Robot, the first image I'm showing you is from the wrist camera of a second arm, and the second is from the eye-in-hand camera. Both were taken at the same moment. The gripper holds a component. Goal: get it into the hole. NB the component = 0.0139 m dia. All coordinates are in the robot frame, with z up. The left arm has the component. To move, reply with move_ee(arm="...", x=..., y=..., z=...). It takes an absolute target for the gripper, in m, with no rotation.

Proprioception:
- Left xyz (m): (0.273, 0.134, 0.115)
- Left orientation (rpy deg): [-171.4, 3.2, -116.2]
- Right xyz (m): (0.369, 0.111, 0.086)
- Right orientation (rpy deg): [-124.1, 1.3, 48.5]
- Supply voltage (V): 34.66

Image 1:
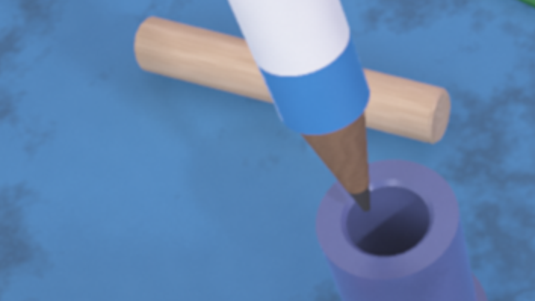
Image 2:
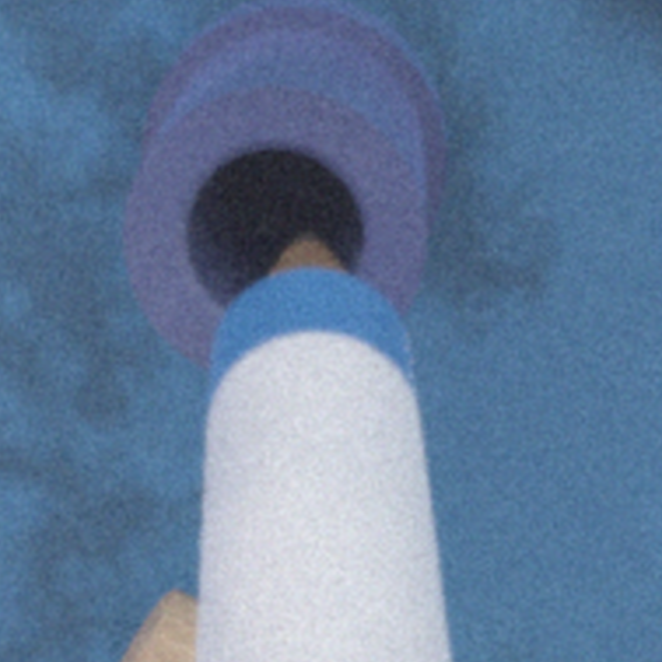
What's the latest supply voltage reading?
34.66 V
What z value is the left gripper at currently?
0.115 m
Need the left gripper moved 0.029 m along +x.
move_ee(arm="left", x=0.302, y=0.134, z=0.115)
